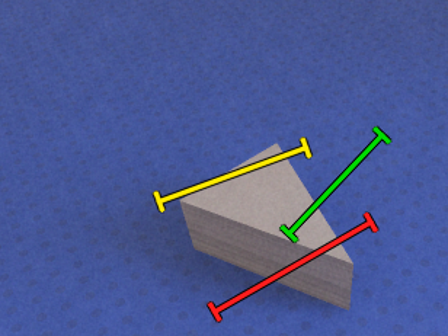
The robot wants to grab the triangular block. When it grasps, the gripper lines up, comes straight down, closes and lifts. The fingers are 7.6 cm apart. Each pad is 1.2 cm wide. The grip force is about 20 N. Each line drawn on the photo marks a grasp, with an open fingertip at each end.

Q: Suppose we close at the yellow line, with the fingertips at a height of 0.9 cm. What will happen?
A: The fingers miss it, and close on air.
